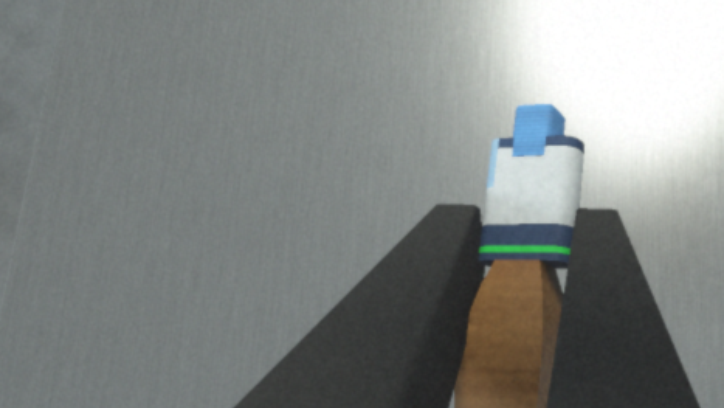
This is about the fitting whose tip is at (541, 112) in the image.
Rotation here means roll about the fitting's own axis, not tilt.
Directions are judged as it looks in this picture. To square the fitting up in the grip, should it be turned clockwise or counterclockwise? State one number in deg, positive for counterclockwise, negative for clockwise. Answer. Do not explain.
-17

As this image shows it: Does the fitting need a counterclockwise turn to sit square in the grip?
no

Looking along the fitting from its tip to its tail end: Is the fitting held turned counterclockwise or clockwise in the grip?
clockwise

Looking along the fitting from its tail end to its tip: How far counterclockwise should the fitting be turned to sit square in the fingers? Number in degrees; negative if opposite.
-17
